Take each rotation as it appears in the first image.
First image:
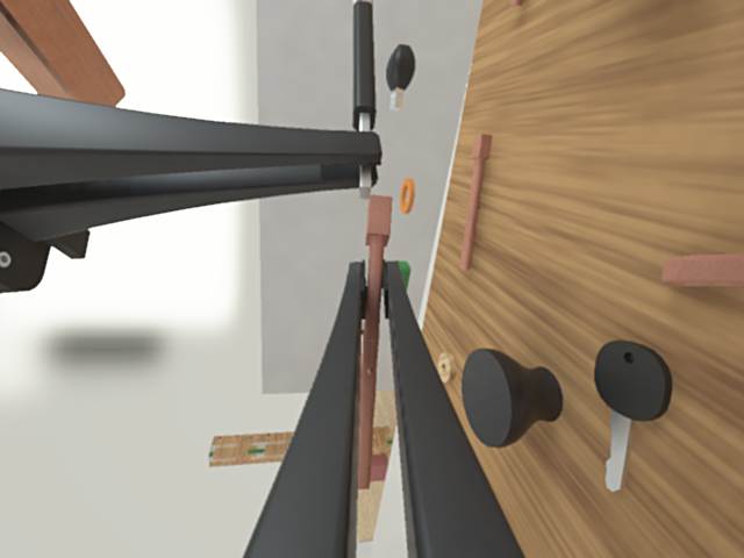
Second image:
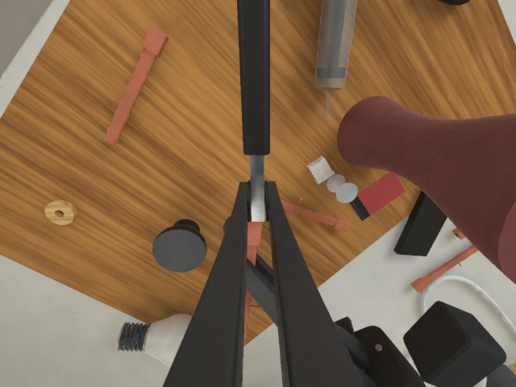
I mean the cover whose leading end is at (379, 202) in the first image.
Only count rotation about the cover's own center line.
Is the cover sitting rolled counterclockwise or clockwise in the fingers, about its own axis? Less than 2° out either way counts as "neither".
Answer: clockwise
